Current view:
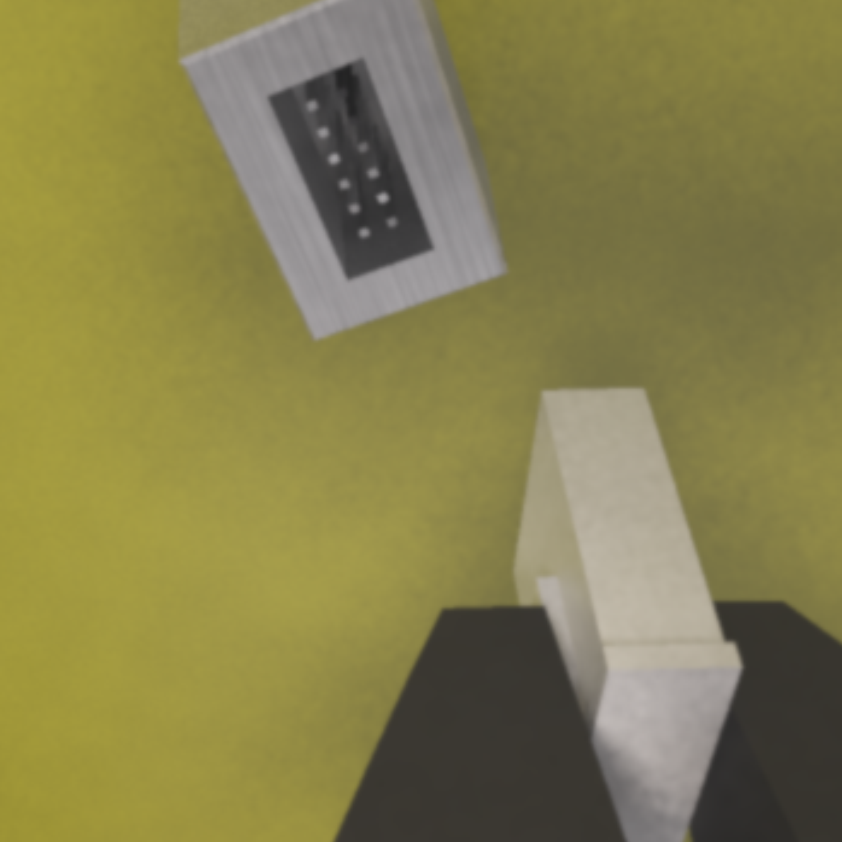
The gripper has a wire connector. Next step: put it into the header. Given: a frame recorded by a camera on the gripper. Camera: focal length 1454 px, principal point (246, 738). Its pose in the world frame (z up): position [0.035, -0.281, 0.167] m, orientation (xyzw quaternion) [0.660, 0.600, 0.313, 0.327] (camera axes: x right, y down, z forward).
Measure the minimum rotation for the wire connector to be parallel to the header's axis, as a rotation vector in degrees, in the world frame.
[0, 5, 0]
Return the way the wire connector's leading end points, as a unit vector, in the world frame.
[0.09, 0.00, -1.00]
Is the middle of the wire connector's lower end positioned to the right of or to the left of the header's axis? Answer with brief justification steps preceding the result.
Leading end at (574, 482), header at (354, 176)
Gap along the axis ≈ 22.7 mm
Pushed straight in, it lands at (534, 301)
Its miss has a component of 156.2 px right
Scale that way ≈ 12.09 px/mm
Offset = 156.2 / 12.09 = 12.9 mm
Answer: right
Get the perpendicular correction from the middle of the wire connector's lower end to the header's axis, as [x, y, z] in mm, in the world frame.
[-13.7, -15.4, 0.0]
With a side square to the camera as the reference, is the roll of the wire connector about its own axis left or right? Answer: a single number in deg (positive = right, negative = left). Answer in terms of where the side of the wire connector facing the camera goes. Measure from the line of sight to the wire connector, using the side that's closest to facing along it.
+19
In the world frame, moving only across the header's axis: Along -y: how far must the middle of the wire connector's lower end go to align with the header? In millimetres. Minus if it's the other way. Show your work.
Move right ≈ -12.9 mm, along [-0.17, 0.99, 0.00]
Move to the far side ≈ -16.1 mm, along [0.99, 0.17, 0.00]
y: -12.9 × 0.99 + -16.1 × 0.17 = -15.5 mm
Answer: +15.5
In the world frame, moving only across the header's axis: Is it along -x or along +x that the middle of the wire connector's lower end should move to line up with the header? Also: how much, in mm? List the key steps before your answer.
Move right ≈ -12.9 mm, along [-0.17, 0.99, 0.00]
Move to the far side ≈ -16.1 mm, along [0.99, 0.17, 0.00]
x: -12.9 × -0.17 + -16.1 × 0.99 = -13.7 mm
Answer: -x, 13.7 mm
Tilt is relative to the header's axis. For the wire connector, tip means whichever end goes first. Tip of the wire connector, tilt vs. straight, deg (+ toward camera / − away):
-5°
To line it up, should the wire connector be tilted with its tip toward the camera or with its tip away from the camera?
Tilt it 5° with its tip toward the camera.
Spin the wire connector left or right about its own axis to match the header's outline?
left
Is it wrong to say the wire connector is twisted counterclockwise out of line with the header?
Yes
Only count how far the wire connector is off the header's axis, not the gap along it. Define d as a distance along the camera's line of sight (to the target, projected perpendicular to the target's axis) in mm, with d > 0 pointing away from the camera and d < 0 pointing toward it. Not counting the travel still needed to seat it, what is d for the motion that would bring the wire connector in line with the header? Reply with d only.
-16.1
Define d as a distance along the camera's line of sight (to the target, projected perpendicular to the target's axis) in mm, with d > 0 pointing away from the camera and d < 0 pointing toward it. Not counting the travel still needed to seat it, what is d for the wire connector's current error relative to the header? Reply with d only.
16.1
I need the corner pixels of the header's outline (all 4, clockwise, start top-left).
(266, 96), (363, 56), (434, 249), (347, 281)
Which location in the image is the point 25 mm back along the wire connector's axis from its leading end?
(632, 720)
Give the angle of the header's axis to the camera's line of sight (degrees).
33°
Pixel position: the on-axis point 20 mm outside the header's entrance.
(372, 335)
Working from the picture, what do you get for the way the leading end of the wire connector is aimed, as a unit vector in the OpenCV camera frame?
[-0.01, -0.75, 0.66]
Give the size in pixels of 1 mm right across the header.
12.5
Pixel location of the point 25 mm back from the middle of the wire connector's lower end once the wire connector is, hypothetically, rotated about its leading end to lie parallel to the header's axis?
(630, 739)
